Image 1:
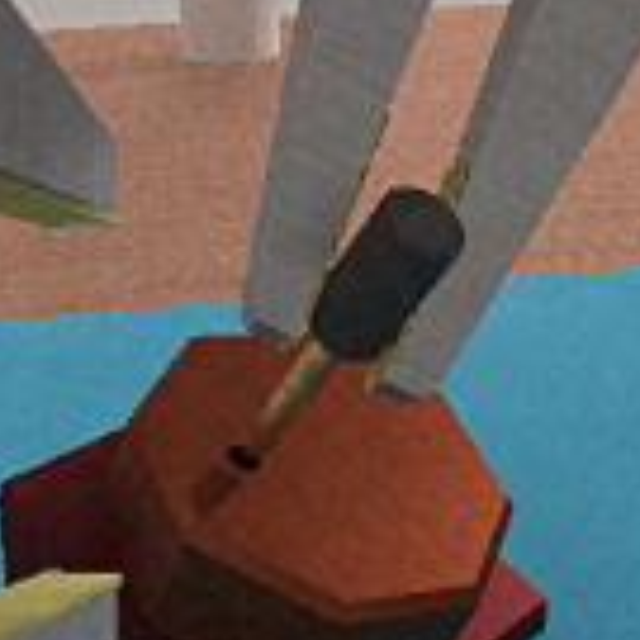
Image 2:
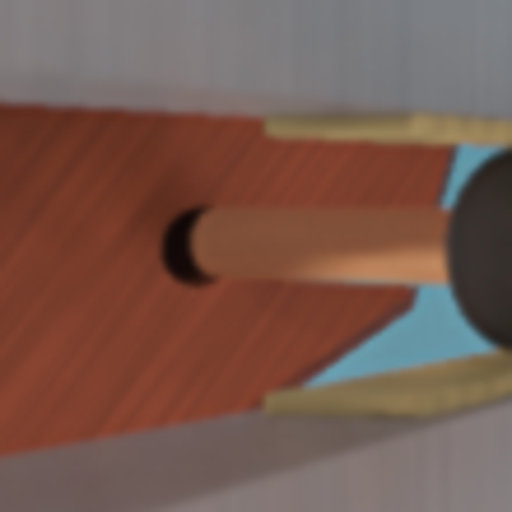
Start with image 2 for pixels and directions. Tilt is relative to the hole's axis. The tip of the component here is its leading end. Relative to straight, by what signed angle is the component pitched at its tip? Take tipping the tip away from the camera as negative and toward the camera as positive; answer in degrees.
+6°
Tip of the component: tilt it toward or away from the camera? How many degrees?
Away, 6°
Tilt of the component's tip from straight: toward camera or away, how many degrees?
Toward, 6°
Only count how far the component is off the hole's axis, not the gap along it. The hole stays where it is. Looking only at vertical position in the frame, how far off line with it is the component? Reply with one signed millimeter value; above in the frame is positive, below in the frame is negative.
+0.6 mm
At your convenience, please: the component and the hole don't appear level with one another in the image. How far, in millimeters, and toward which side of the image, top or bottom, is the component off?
Toward the top, 0.6 mm
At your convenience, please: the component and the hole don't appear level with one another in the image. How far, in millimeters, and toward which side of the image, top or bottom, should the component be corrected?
Toward the bottom, 0.6 mm
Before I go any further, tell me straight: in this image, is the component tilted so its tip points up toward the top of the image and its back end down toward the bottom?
No
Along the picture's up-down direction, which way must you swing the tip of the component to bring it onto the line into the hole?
Upward
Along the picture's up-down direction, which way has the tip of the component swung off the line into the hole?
Downward
